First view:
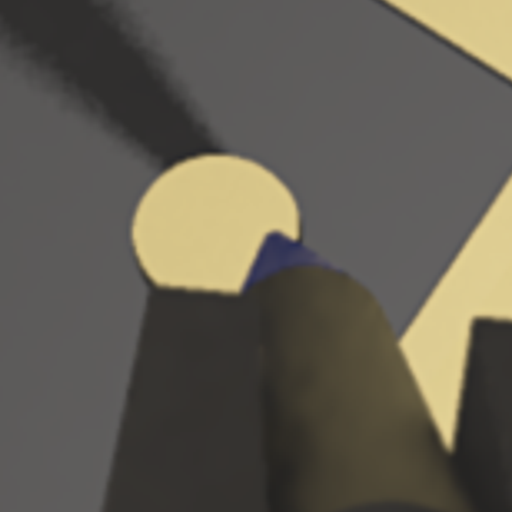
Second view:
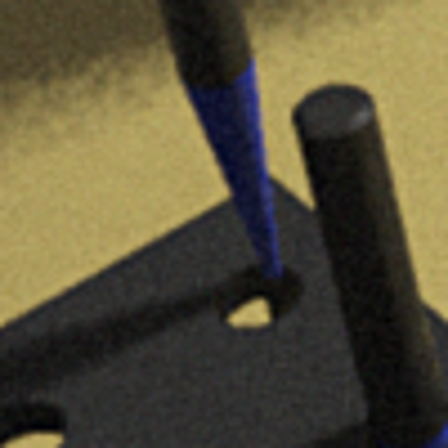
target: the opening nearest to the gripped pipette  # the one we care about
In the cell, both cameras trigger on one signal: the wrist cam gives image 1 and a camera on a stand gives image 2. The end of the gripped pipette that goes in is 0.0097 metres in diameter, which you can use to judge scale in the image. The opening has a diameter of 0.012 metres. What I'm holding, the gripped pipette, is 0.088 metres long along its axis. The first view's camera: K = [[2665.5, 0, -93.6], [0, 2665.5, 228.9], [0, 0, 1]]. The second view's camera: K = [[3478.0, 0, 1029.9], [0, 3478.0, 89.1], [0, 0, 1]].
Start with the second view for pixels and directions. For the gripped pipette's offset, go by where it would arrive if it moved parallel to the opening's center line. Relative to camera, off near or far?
Far
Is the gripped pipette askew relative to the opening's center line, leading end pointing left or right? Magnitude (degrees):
0°
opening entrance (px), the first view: (217, 240)
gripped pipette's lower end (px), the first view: (275, 243)
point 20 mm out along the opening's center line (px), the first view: (226, 292)
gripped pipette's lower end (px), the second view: (272, 273)
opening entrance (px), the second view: (258, 294)
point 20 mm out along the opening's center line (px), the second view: (226, 179)
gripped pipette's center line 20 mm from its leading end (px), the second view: (241, 158)
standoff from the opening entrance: 0.1 mm
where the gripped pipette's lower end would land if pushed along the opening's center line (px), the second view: (273, 274)
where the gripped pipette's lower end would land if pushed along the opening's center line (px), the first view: (275, 243)
